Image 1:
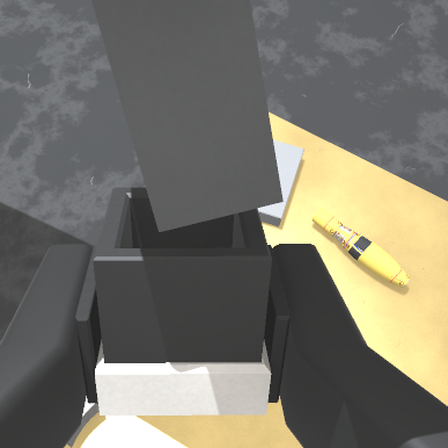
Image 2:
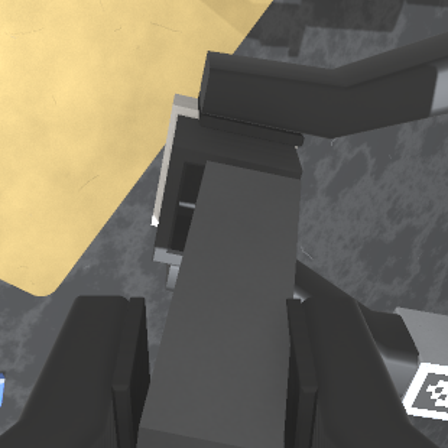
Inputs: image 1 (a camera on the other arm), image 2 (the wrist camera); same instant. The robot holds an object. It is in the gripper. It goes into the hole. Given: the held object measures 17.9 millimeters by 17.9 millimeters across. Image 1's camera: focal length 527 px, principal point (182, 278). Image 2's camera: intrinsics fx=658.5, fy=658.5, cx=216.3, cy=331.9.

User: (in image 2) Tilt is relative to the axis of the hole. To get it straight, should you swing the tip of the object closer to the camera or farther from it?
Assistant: farther

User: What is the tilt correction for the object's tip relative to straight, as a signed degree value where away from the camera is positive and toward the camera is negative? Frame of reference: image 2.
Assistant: +12.0°

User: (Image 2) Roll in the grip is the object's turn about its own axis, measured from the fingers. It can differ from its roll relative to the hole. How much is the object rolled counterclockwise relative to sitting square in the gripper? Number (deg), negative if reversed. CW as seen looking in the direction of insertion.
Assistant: -8.4

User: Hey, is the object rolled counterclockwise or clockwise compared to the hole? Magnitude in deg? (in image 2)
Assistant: Counterclockwise, 2.8°

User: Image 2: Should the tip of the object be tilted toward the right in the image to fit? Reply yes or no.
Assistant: no

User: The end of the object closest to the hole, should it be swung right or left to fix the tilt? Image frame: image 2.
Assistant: It should be swung left.

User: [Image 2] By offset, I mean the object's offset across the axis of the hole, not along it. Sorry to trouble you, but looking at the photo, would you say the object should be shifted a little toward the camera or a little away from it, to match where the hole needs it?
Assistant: away

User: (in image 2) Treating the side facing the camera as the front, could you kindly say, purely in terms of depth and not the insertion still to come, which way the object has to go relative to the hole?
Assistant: Toward the back

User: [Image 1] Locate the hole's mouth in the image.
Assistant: (182, 217)

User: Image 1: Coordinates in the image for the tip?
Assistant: (214, 196)

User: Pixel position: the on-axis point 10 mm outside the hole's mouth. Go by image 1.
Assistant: (182, 159)

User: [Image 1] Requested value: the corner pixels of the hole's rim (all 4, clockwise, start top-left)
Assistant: (129, 194), (235, 193), (246, 245), (118, 246)

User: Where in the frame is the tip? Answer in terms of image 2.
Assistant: (245, 209)

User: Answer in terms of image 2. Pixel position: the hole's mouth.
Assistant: (224, 218)

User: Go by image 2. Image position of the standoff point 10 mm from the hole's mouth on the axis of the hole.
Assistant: (224, 240)

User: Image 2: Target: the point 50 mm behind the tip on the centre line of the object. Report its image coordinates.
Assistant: (211, 415)

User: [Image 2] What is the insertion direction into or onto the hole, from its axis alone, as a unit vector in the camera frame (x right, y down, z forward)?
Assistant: [0.00, -0.56, 0.83]

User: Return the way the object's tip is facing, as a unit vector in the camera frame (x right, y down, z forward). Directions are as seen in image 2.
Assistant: [0.13, -0.72, 0.69]

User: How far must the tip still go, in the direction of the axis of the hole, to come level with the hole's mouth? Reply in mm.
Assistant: 5.2 mm

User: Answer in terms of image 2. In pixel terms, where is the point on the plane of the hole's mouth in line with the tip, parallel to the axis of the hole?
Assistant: (244, 199)

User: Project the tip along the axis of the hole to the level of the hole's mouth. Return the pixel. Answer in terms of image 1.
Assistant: (213, 226)

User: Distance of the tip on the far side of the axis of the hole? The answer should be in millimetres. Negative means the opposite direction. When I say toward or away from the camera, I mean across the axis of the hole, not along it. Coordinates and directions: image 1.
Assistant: -2.9
